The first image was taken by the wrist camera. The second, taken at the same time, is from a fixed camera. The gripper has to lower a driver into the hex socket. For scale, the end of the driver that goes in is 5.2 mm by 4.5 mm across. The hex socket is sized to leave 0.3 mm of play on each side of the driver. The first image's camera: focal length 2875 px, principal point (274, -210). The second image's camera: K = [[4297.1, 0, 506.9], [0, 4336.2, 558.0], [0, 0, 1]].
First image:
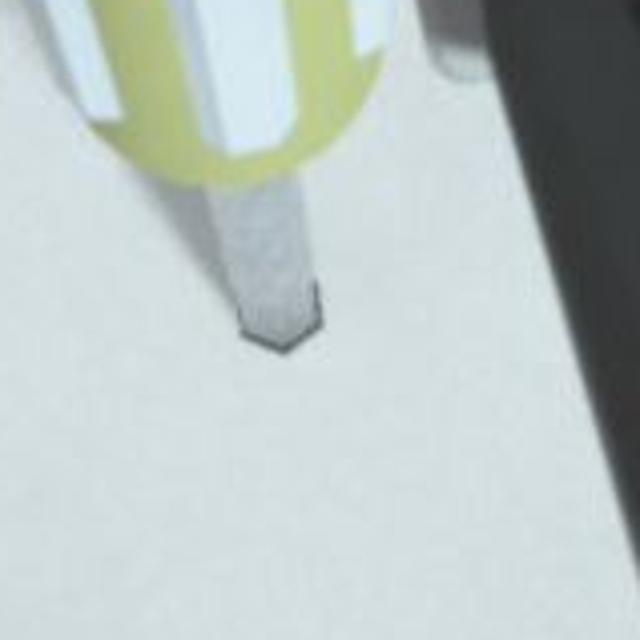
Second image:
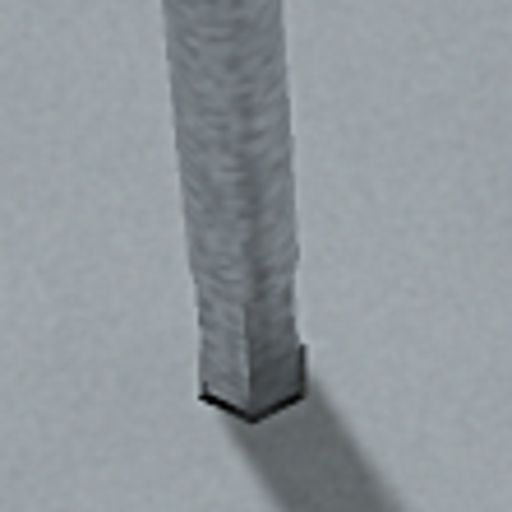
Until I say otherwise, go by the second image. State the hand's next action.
It's lined up and straight, so guide it straight in.
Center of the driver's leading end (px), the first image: (279, 307)
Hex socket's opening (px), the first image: (279, 309)
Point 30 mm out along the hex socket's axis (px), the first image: (249, 163)
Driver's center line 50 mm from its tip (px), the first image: (221, 24)
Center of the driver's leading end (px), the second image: (253, 371)
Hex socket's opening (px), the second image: (253, 372)
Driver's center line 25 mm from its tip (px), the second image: (227, 62)
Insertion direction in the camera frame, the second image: [-0.01, 0.50, 0.87]
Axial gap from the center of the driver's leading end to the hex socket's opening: 0 mm
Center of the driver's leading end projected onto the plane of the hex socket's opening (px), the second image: (253, 373)
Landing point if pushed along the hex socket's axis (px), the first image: (279, 307)
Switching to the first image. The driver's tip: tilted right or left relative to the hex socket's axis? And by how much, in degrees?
0°
